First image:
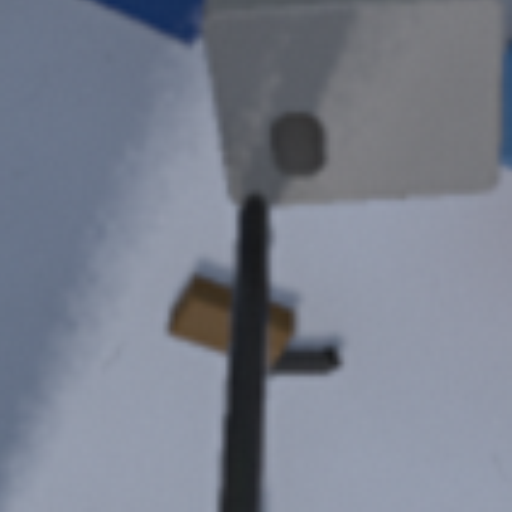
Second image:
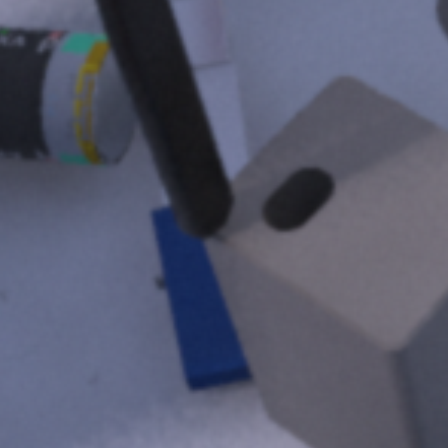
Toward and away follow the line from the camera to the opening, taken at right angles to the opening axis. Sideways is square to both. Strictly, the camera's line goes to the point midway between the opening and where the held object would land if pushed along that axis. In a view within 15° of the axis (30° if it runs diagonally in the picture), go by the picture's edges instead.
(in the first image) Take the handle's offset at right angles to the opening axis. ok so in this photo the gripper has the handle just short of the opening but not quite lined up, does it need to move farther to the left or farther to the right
farther to the right
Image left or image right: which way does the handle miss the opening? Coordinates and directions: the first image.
Image left
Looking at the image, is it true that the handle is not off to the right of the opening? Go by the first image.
Yes
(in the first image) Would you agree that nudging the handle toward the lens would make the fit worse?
No
